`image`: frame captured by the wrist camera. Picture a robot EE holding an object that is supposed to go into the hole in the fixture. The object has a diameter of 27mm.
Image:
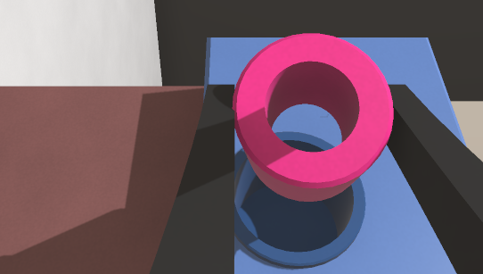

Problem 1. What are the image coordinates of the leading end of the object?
[305, 138]

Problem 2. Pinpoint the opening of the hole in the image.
[293, 191]

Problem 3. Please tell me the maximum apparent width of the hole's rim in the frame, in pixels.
122 px

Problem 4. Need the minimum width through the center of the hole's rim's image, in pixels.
109 px

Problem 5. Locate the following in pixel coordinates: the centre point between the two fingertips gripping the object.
[304, 101]

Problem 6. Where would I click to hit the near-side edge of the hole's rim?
[281, 249]

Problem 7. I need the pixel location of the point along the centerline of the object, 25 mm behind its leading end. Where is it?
[310, 109]

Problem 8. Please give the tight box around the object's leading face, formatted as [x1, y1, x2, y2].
[245, 80, 368, 201]

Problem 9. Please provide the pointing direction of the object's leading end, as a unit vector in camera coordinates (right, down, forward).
[0.10, 0.35, 0.93]

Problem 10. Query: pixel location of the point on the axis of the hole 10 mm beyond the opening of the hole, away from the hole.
[297, 171]

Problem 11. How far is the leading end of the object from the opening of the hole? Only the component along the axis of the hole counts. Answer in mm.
17.8 mm

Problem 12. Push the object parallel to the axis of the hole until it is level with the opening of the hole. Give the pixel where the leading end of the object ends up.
[298, 176]

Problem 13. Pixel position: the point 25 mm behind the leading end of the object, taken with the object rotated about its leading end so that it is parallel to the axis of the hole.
[320, 65]

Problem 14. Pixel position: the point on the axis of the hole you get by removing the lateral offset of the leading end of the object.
[300, 154]

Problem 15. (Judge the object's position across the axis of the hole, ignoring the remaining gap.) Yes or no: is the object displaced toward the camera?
No

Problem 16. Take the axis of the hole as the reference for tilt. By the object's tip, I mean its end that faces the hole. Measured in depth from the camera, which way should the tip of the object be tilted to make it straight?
Toward the camera

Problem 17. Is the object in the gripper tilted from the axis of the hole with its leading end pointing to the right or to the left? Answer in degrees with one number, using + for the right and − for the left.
0
